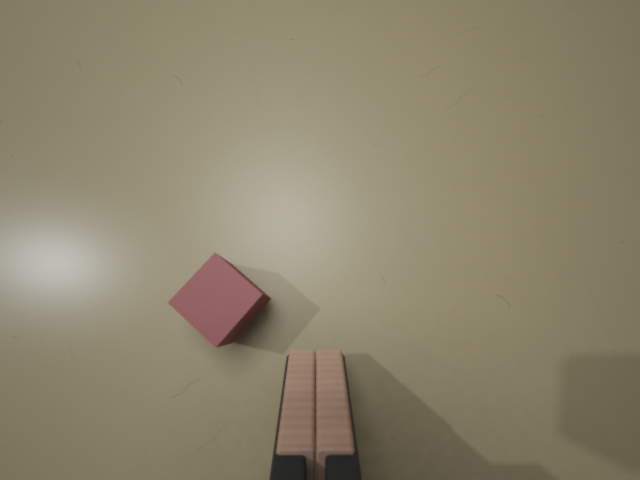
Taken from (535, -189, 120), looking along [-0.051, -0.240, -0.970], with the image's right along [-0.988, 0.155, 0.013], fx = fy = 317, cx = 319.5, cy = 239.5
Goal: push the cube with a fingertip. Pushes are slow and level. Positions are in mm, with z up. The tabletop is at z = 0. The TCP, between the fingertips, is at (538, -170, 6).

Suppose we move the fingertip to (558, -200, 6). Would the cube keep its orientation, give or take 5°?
No
